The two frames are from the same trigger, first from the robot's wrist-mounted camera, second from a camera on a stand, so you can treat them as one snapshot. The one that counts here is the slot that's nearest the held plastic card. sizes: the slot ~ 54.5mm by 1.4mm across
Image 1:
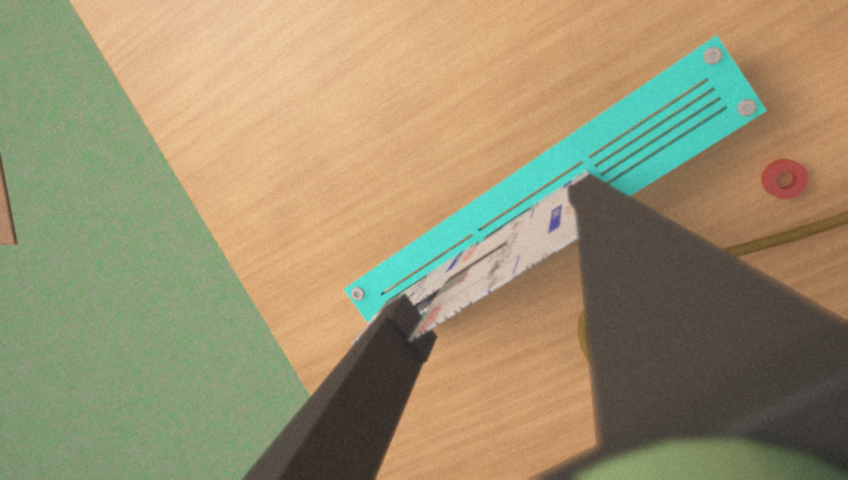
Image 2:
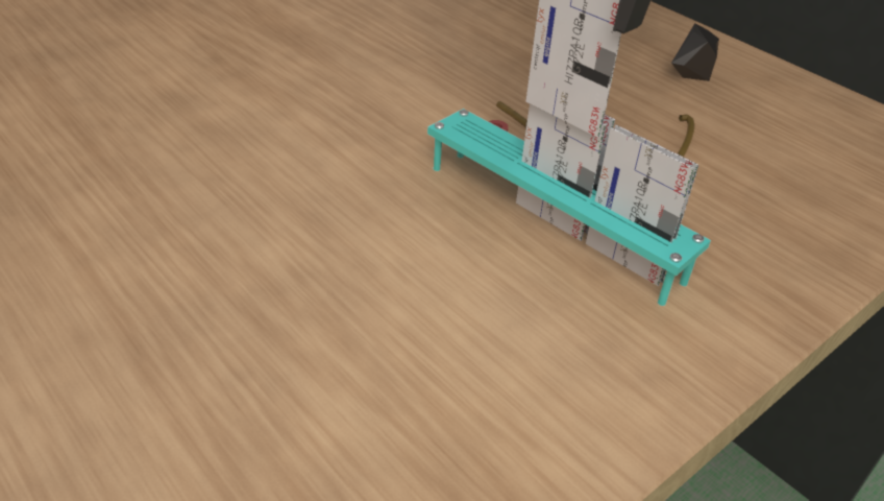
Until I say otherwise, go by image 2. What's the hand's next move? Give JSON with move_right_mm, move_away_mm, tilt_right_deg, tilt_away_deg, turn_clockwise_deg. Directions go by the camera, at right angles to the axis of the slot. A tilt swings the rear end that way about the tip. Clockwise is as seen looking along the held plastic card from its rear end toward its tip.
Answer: {"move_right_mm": -0.1, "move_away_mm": 0.0, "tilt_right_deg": 0, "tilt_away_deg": 0, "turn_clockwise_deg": 0}
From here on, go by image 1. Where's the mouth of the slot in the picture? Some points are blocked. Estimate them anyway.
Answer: (528, 197)
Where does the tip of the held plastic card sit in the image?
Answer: (520, 218)
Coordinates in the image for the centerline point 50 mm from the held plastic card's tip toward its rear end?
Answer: (507, 252)
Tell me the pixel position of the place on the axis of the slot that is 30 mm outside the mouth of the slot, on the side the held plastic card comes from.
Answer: (523, 210)
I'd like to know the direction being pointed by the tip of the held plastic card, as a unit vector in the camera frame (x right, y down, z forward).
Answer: [0.23, -0.23, 0.95]
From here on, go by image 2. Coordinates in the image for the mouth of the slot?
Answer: (551, 181)
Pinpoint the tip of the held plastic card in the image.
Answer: (561, 119)
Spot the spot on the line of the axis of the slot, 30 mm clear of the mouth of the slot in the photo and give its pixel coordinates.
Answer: (558, 140)
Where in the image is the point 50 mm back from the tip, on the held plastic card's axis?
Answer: (575, 40)
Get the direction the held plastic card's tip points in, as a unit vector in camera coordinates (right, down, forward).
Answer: [-0.05, 0.76, 0.65]
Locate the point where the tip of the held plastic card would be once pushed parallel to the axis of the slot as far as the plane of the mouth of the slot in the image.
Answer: (551, 181)
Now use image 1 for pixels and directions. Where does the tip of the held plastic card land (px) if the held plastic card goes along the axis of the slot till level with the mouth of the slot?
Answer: (528, 197)
